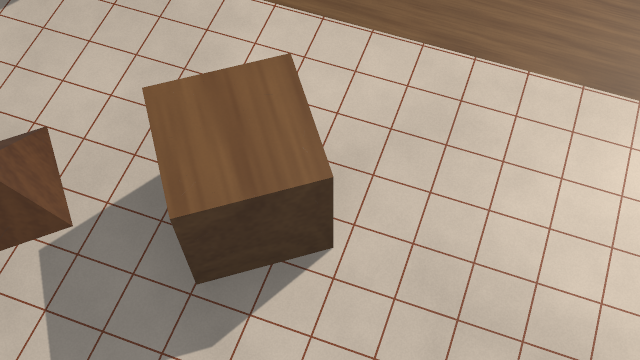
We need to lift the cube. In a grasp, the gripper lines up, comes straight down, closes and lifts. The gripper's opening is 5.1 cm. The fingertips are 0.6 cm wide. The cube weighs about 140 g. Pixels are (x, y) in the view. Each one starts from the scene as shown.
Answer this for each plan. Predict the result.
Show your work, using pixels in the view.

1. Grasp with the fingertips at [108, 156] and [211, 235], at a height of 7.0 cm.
Way in: clear.
Between the pads: nothing. They close 0.8 cm short of it.
Answer: The fingers miss it, and close on air.

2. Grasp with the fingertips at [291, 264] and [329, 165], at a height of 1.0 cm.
Way in: clear.
The fingers overlap it by 5.1 cm from their tips.
They meet a corner or a slope.
That's too steep for friction to hold.
Answer: It slips out as the fingers close.
